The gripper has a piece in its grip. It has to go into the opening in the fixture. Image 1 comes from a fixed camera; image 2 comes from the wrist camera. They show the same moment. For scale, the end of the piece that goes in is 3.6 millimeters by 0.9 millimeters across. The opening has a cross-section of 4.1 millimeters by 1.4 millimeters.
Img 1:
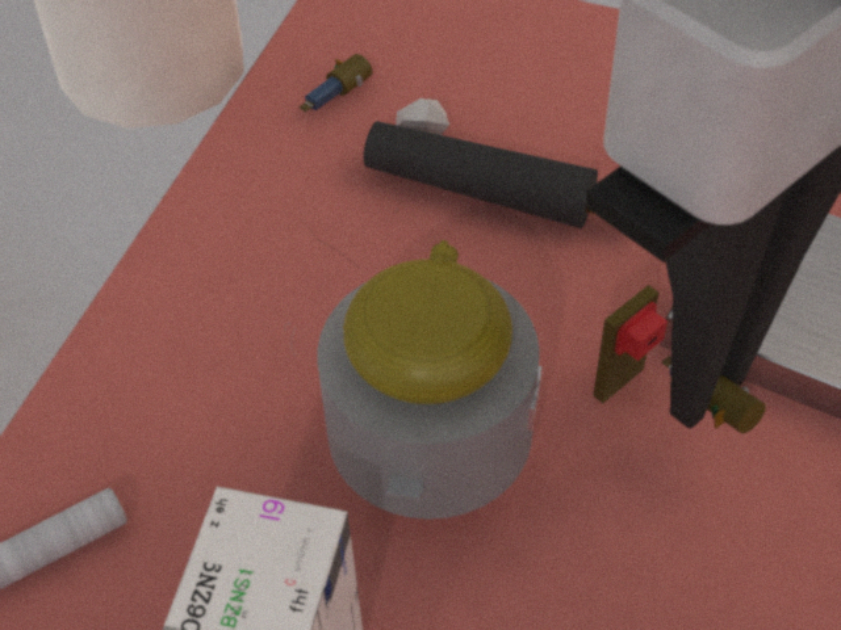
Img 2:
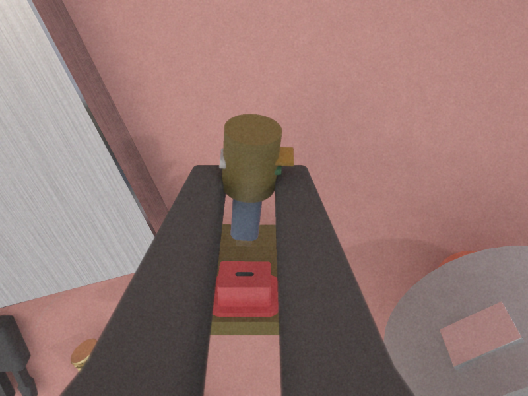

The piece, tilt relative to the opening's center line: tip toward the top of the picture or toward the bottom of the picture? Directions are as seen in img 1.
down
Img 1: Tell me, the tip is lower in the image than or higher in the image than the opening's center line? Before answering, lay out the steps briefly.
Tip at (665, 359), opening at (652, 340)
Gap along the axis ≈ 5.4 mm
Pushed straight in, it lands at (651, 348)
Its miss has a component of 6.6 px toward the bottom of the picture
Scale that way ≈ 3.46 px/mm
Offset = 6.6 / 3.46 = 1.9 mm
So: lower
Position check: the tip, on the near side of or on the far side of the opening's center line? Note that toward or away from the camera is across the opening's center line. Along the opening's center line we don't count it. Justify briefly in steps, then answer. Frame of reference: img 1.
Img 1: tip at (665, 359), opening at (652, 340)
Img 2: tip at (243, 244), opening at (244, 274)
Let g be the gap along the axis, d the offset away from img 1's camera, and s the offset downward in img 1
s ≈ 1.9 mm
In img 1 it looks 6.2 mm out along the axis: 0.94 g + 0.33 d = 6.2
In img 2 it looks -0.1 mm across the axis (right is positive): -0.51 d + 0.86 s = -0.1
Solving: g = 5.4 mm, d = 3.4 mm
So: far side
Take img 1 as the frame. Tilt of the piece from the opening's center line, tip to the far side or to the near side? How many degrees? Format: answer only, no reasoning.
far side, 13 degrees
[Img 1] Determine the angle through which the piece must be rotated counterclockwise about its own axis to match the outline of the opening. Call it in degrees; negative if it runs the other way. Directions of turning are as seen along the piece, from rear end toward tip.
0
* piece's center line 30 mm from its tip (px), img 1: (744, 412)
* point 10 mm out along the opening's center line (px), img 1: (679, 361)
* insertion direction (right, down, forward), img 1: [-0.68, -0.56, 0.47]
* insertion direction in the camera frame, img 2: [0.00, 0.85, 0.52]
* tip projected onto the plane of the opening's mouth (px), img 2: (244, 263)
